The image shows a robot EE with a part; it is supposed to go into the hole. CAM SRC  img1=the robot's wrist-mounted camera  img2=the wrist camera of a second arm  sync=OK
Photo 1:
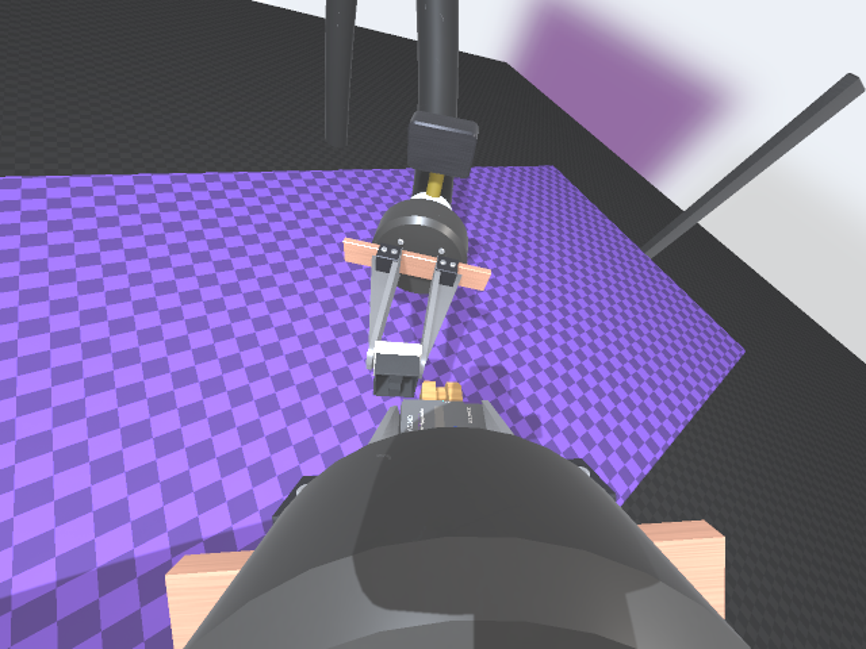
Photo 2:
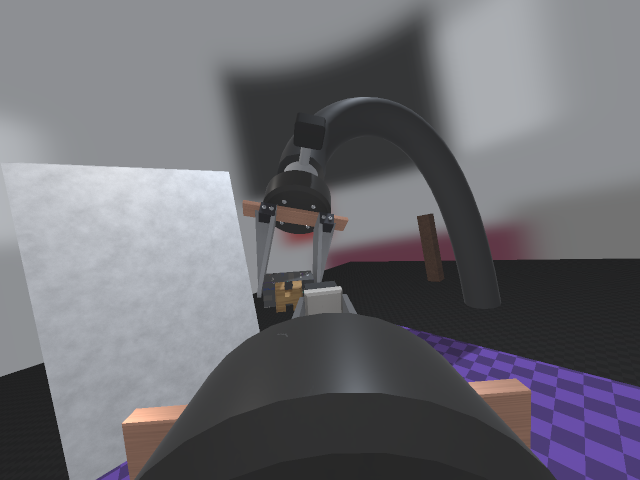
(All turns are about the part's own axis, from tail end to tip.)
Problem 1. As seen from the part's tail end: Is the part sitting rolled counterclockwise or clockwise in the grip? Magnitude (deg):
11° clockwise
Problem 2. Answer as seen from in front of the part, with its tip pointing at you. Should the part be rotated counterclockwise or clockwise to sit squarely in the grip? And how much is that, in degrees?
11° clockwise
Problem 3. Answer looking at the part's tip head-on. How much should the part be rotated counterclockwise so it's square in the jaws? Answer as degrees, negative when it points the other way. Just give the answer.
-11
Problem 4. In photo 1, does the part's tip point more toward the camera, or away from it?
Away
